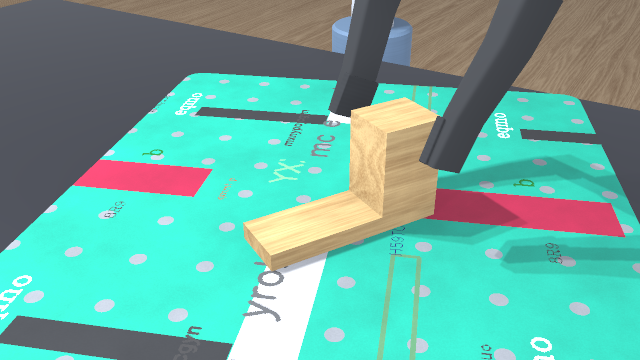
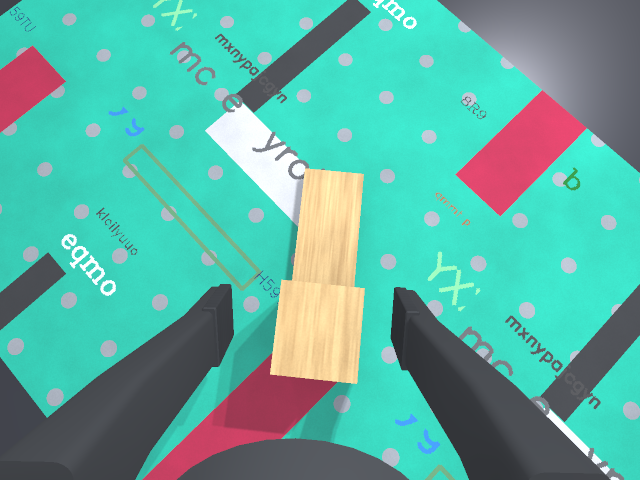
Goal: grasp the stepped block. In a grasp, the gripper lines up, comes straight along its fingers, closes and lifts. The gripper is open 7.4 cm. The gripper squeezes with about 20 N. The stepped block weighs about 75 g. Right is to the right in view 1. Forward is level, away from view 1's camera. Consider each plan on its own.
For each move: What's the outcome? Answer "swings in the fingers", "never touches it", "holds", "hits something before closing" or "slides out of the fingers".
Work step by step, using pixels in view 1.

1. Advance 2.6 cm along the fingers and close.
Open fingertips: (335, 155) and (415, 206)
Their height above the table: 2.9 cm
Way in: clear.
The fingers overlap it by 4.5 cm from their tips.
Width at the pads: 3.7 cm
Once gripped, the pads press on it head-on.
Weight: about 75 g
Center of mass: (375, 178)
The pads can hold that.
Answer: holds

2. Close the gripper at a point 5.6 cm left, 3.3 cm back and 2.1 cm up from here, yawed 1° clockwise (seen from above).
Open fingertips: (254, 107) and (329, 158)
Their height above the table: 7.4 cm
Way in: clear.
Between the pads: nothing. They close 3.9 cm to the side of it.
Answer: never touches it

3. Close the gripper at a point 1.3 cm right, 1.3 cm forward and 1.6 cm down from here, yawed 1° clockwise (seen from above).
Open fingertips: (370, 130) and (449, 176)
Their height above the table: 3.7 cm
Way in: clear.
The fingers overlap it by 3.0 cm from their tips.
Width at the pads: 3.7 cm
Once gripped, the pads press on it head-on.
Weight: about 75 g
Center of mass: (375, 178)
The pads can hold that.
Answer: holds

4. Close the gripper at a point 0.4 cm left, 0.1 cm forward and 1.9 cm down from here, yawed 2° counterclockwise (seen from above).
Open fingertips: (342, 145) and (424, 192)
Their height above the table: 3.4 cm
Way in: clear.
The fingers overlap it by 4.1 cm from their tips.
Width at the pads: 3.9 cm
Once gripped, the pads press on it head-on.
Weight: about 75 g
Center of mass: (375, 178)
The pads can hold that.
Answer: holds

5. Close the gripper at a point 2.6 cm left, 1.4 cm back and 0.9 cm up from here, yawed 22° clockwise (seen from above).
Open fingertips: (329, 109) and (365, 166)
Their height above the table: 6.2 cm
Way in: clear.
The fingers overlap it by 0.9 cm from their tips.
They meet a corner or a slope.
That's too steep for friction to hold.
Answer: slides out of the fingers

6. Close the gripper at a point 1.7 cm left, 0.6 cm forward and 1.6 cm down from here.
Open fingertips: (323, 136) and (399, 183)
Their height above the table: 3.7 cm
Way in: clear.
The fingers overlap it by 3.7 cm from their tips.
Width at the pads: 3.6 cm
Once gripped, the pads press on it head-on.
Weight: about 75 g
Center of mass: (375, 178)
The pads can hold that.
Answer: holds
